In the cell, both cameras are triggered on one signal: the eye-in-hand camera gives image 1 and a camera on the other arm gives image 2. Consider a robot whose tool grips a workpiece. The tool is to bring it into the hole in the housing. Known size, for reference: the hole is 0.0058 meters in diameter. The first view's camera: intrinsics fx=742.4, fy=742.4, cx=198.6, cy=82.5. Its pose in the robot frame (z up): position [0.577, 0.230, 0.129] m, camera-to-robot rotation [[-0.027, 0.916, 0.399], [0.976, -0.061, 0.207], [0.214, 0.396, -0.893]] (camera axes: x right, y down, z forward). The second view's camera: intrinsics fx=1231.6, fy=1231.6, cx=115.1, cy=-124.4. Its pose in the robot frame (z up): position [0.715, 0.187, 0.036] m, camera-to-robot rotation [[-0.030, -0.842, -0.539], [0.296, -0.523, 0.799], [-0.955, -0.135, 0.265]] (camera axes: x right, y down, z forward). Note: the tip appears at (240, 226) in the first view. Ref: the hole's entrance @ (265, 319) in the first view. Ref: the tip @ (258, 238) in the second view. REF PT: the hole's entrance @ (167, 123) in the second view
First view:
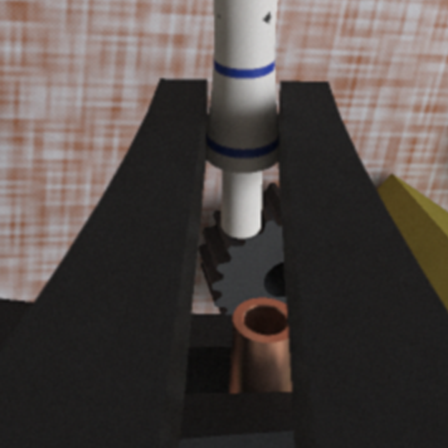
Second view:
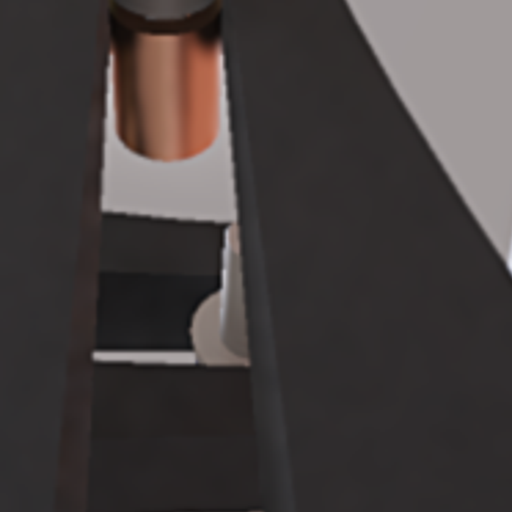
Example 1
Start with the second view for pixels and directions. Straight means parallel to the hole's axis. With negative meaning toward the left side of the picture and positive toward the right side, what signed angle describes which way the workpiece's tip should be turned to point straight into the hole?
-2.1°
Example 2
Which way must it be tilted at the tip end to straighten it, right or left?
left
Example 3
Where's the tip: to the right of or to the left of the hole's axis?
right
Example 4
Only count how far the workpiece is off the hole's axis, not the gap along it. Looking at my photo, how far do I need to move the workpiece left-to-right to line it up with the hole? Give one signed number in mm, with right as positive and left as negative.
-7.5 mm
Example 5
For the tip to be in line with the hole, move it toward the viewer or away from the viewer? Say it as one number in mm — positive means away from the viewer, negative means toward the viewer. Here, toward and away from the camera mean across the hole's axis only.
3.4
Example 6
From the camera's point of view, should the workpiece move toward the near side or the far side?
Toward the far side.
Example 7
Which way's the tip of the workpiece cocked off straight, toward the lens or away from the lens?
Away
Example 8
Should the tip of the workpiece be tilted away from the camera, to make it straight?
No
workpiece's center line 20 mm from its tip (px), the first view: (243, 95)
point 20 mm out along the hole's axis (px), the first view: (275, 189)
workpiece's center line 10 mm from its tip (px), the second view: (250, 320)
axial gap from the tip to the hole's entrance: 9.4 mm
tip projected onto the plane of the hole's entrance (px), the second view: (261, 156)
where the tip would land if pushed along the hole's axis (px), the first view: (237, 282)
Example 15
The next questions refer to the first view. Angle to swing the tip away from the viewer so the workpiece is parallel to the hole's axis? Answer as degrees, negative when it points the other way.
-2.3
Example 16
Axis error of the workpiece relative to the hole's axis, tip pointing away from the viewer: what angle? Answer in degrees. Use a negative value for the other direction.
2.3
